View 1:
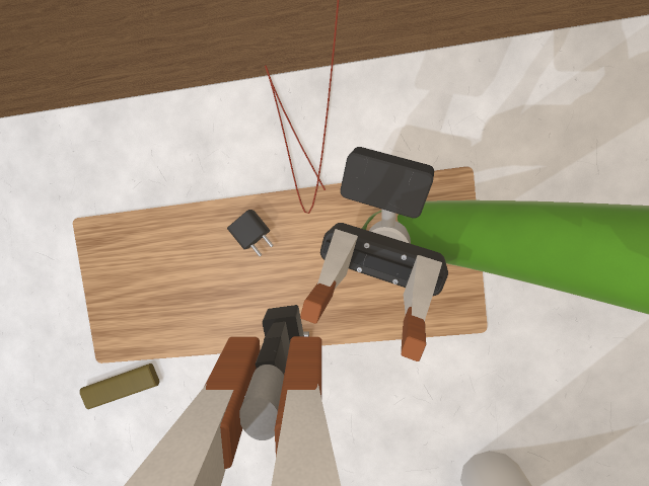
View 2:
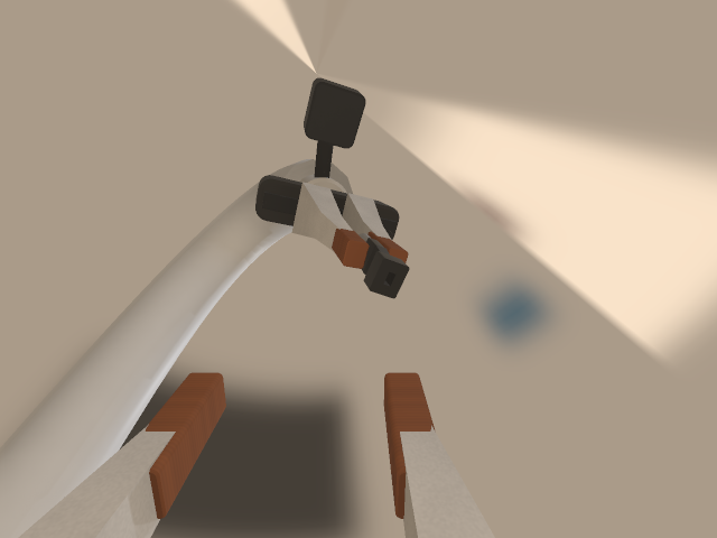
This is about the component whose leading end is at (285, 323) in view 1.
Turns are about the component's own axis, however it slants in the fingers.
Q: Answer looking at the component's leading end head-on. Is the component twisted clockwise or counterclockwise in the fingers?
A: Clockwise
